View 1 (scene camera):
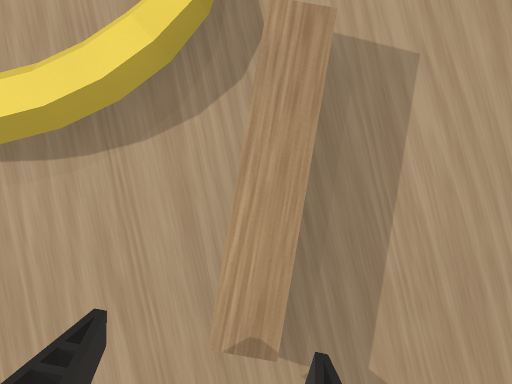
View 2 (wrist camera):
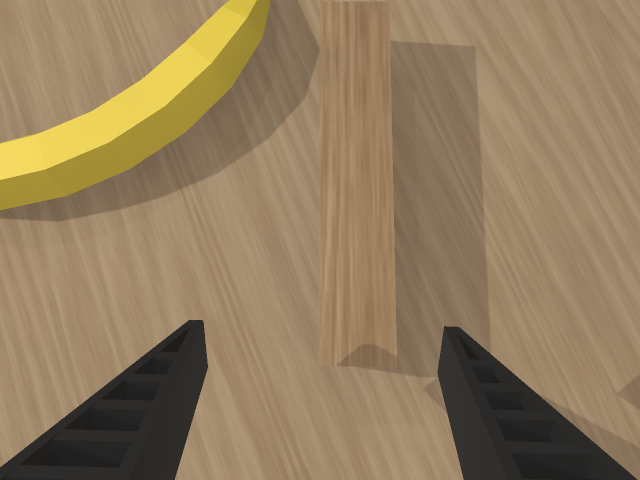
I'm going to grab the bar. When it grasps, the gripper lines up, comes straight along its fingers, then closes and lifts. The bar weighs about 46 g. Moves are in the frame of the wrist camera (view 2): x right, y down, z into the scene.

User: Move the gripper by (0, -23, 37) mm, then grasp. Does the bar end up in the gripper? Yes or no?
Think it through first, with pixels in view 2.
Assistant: Open fingertips: (231, 254) and (415, 258)
Their height above the table: 19 mm
Way in: clear.
The fingers overlap it by 12 mm from their tips.
Width at the pads: 26 mm
Once gripped, the pads press on it head-on.
Weight: about 46 g
Center of mass: (353, 182)
The pads can hold that.
Answer: Yes
